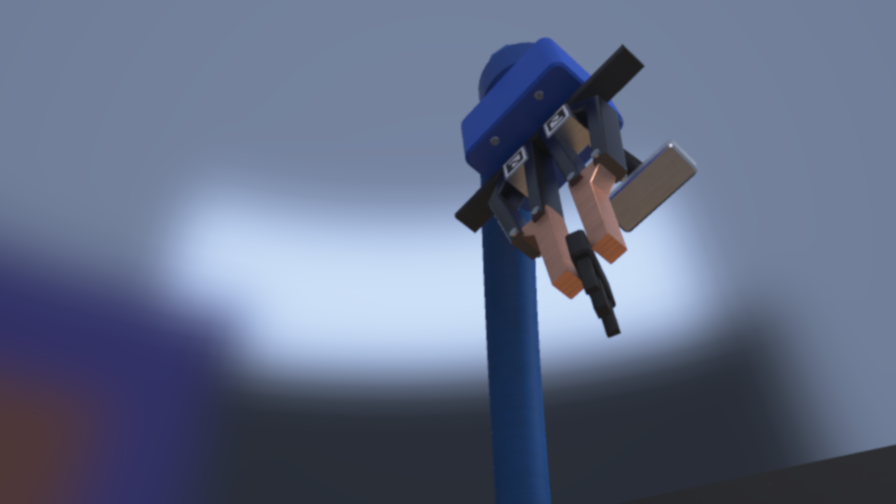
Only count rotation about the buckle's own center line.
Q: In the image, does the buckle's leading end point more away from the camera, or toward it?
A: Toward
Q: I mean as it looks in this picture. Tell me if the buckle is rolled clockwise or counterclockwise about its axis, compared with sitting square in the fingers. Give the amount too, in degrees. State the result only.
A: 22 deg clockwise
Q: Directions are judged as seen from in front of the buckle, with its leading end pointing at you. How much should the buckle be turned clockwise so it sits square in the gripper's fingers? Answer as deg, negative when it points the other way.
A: -22
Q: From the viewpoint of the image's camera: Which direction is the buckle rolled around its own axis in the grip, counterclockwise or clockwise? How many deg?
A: 22 deg clockwise
